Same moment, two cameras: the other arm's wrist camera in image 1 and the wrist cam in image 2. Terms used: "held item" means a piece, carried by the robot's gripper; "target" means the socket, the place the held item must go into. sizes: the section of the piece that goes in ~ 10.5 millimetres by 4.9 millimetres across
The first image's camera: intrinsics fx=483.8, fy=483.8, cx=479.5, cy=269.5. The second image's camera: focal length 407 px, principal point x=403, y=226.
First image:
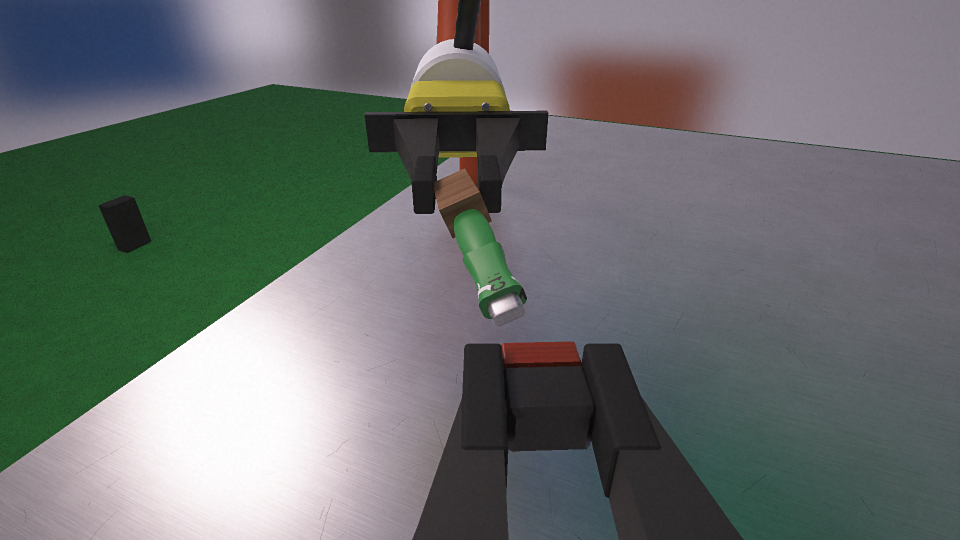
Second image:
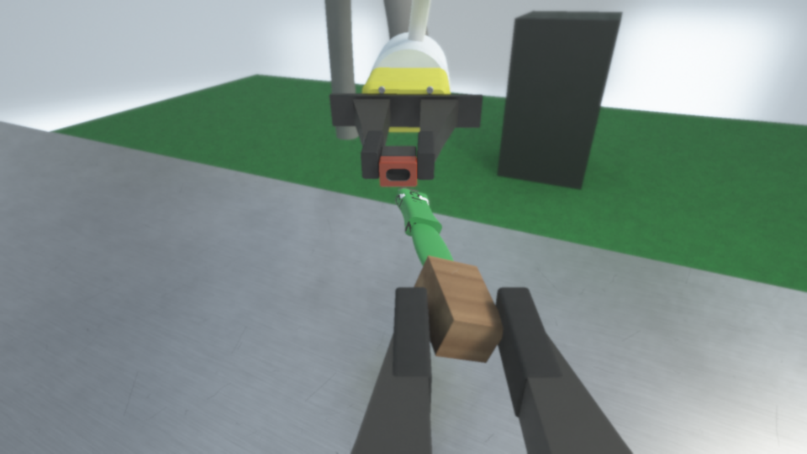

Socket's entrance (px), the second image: x=398, y=174
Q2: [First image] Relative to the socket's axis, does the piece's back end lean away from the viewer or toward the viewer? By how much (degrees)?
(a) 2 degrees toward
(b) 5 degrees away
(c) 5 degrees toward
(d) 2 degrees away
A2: c
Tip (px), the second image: x=408, y=193
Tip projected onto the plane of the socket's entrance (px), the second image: x=408, y=174
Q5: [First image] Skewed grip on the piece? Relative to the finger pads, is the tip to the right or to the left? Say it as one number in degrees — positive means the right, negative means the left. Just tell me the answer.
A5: 10
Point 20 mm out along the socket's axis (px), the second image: x=397, y=193
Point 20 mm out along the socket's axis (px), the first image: x=527, y=317
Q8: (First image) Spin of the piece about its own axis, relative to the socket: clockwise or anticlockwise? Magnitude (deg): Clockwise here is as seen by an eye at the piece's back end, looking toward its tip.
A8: 21 degrees clockwise
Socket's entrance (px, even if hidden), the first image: x=536, y=361
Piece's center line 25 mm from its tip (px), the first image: x=489, y=271
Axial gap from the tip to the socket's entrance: 20.2 mm
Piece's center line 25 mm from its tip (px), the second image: x=418, y=218
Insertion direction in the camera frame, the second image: [0.01, -0.55, 0.84]
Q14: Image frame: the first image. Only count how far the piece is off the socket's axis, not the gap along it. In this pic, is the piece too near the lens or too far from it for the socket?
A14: Too near
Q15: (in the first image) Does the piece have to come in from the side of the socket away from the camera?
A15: No
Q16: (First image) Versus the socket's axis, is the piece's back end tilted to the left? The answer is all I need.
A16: Yes
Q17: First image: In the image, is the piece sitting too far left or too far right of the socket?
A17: Left
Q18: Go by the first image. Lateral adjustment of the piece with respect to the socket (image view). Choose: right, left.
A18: Right
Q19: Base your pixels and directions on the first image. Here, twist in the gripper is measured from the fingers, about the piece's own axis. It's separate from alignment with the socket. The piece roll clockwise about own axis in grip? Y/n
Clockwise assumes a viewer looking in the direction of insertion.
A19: Yes
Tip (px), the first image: x=509, y=316
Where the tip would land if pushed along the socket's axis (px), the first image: x=516, y=361
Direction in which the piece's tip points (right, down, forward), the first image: [0.22, 0.54, -0.82]
